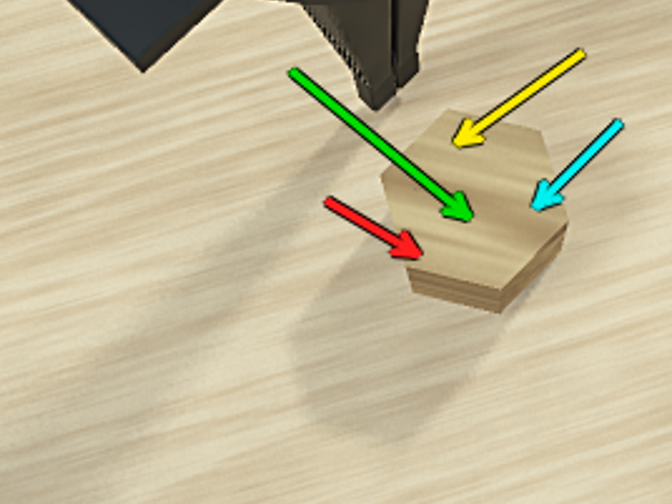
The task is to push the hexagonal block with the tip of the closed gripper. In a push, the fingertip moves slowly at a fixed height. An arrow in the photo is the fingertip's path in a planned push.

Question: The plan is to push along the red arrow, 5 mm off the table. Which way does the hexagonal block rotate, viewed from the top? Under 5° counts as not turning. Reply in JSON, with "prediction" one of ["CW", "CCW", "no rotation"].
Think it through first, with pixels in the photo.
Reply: The push goes from (328, 201) to (416, 253).
In the photo, it goes mostly right.
The center of mass is at (474, 214). Projected to the push's height, it's at (474, 226).
The push's line passes below the center of mass.
Pushing right, below the center of mass, turns it counterclockwise.
Answer: {"prediction": "CCW"}
